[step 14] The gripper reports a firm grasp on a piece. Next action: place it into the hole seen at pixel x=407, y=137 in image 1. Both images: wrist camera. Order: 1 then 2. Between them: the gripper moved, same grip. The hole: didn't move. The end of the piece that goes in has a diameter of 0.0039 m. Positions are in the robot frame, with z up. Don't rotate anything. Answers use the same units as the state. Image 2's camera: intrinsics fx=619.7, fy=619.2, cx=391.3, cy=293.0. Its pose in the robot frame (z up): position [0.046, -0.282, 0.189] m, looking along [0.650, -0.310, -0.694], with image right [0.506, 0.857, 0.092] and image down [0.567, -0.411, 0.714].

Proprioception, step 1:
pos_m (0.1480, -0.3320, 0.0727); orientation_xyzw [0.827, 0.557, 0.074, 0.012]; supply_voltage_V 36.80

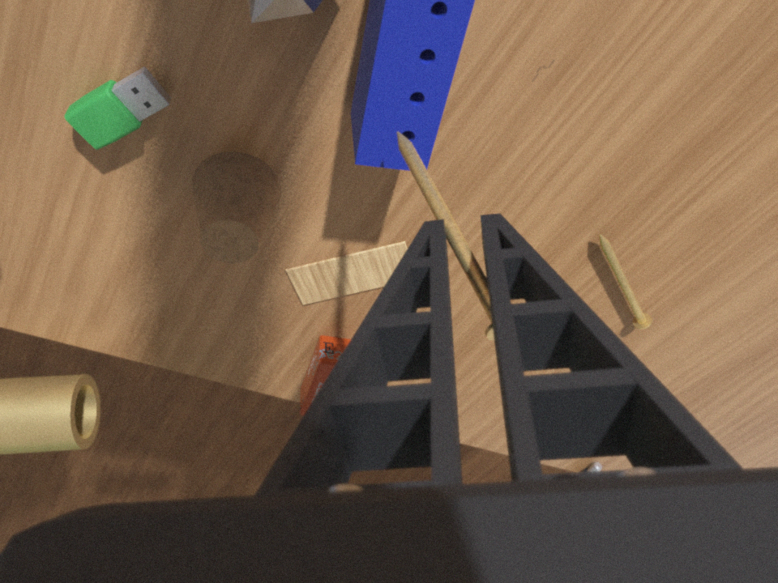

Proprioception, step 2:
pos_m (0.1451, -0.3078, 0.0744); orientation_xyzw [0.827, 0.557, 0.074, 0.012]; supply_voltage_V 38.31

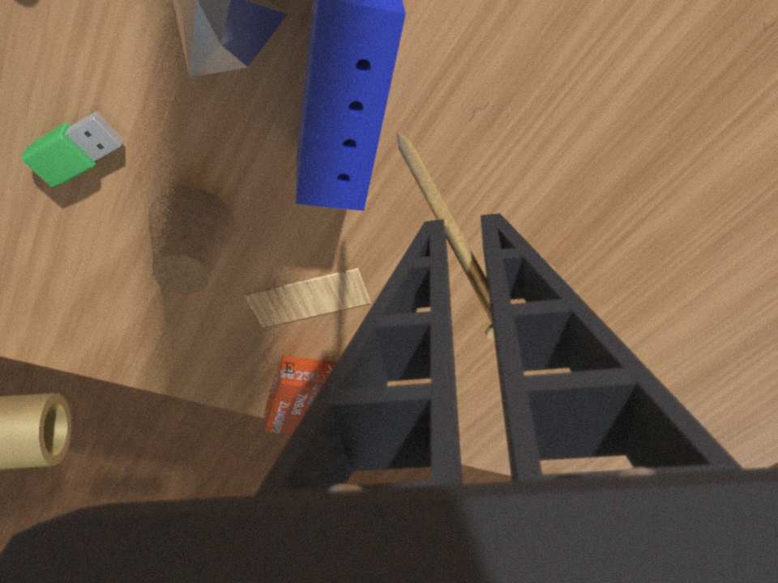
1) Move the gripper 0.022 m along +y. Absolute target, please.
(0.1451, -0.2858, 0.0744)
